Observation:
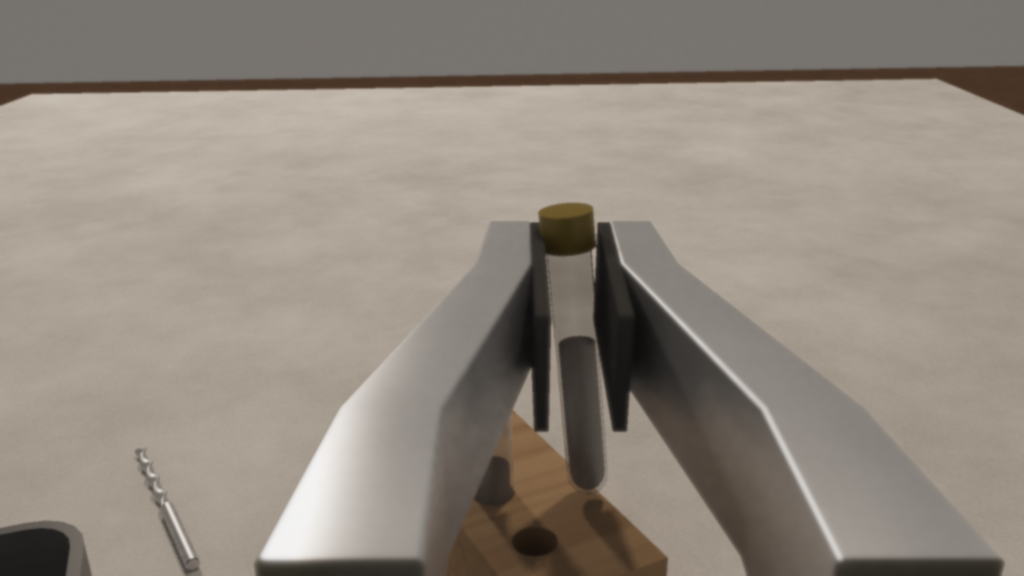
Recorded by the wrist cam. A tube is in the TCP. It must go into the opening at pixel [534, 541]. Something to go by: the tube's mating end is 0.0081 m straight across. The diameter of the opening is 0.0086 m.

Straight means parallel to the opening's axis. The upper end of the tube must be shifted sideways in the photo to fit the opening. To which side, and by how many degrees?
Right, 5°
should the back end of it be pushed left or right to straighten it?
right
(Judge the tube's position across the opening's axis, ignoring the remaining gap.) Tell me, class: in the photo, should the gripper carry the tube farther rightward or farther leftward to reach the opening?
It should carry it farther leftward.
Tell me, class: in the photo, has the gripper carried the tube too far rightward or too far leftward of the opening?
It has carried it too far rightward.
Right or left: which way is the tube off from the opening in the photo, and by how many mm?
Right, 10.2 mm
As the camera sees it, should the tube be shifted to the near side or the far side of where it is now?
the near side
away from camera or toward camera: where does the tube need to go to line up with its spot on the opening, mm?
toward camera, 14.0 mm
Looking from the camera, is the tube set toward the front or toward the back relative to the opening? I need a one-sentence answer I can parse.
It is set toward the back.
